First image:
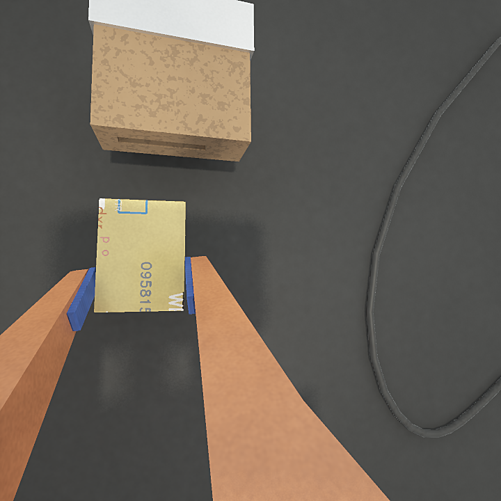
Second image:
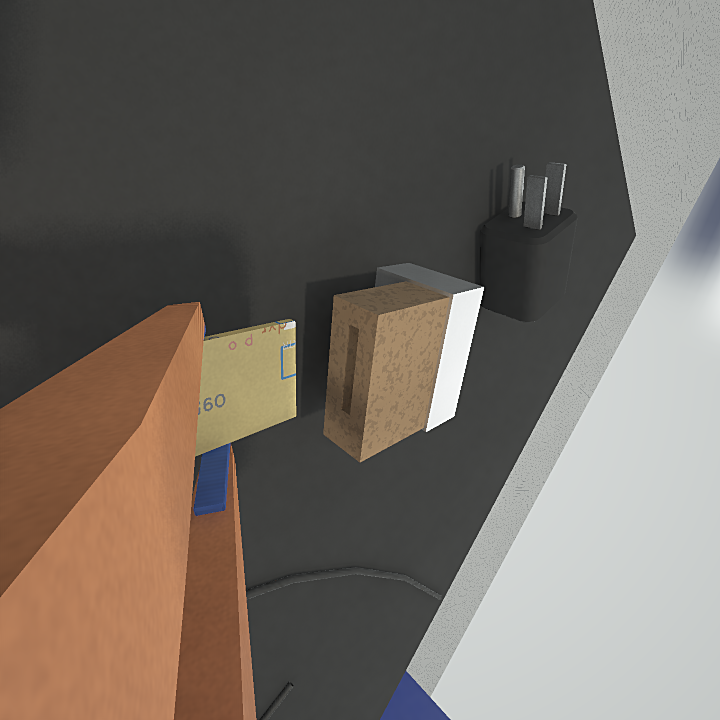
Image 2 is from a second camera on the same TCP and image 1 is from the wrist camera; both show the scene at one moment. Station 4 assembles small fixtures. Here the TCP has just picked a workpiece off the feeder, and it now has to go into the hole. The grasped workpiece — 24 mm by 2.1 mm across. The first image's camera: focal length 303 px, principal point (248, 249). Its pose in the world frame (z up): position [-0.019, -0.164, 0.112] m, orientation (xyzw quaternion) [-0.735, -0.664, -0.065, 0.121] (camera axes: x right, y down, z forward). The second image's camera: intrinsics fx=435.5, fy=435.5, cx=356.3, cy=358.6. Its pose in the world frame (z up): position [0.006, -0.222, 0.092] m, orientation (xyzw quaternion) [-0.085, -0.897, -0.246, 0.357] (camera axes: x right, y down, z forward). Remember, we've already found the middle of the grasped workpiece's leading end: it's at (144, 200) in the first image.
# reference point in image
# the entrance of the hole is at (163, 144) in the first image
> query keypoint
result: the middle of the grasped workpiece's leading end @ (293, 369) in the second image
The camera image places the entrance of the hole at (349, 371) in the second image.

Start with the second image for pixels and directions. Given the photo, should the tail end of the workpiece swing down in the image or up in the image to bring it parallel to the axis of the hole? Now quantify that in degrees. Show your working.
Leading end at (293, 369)
20 mm back along its center line: (213, 393)
If it were straight, that would be at (212, 394)
The difference has a component of 0.2 px up in the image
At about 4.93 px/mm, that's 0.2 / 4.93 = 0.0 mm
Its tail end leans asin(0.0 / 20) = 0° that way
Final answer: 0°
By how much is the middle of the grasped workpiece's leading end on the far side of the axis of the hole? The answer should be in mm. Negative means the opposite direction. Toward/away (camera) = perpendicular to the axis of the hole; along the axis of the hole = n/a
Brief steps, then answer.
The second image: leading end at (293, 369), hole at (349, 371)
The first image: leading end at (144, 200), hole at (163, 144)
Let g be the gap along the axis, d the offset away from the second image's camera, and s the offset downward in the second image
s ≈ -4.9 mm
In the second image it looks 12.1 mm out along the axis: 0.78 g + 0.63 d + 0.02 s = 12.1
In the first image it looks -5.3 mm across the axis (right is positive): 0.59 d + 0.81 s = -5.3
Solving: g = 17.5 mm, d = -2.3 mm
Final answer: -2.3
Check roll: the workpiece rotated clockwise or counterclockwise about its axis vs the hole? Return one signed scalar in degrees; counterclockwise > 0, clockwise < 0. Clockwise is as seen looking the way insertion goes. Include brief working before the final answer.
Across its leading end, its midline runs from (292, 319) to (294, 414)
Matched to the hole, that would run from (295, 321) to (291, 412)
So it's rolled about 5° counterclockwise
Final answer: 5
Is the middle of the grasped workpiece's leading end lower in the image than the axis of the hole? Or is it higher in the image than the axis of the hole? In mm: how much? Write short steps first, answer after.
Leading end at (293, 369), hole at (349, 371)
Gap along the axis ≈ 17.5 mm
Pushed straight in, it lands at (348, 351)
Its miss has a component of 18.8 px up in the image
Scale that way ≈ 3.84 px/mm
Offset = 18.8 / 3.84 = 4.9 mm
Final answer: 4.9 mm higher
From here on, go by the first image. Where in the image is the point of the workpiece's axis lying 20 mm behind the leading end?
(141, 268)
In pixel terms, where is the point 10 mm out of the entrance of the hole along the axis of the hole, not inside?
(163, 176)
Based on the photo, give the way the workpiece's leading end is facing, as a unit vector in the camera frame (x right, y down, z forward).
[-0.01, -0.99, 0.11]
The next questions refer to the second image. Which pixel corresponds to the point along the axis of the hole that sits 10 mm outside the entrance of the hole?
(319, 382)
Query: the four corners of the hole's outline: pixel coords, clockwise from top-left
(349, 324), (359, 329), (349, 415), (341, 409)
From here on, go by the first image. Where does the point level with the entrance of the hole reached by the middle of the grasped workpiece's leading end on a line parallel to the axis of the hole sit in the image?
(145, 143)
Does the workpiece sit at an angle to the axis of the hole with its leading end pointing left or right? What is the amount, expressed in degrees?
1° right
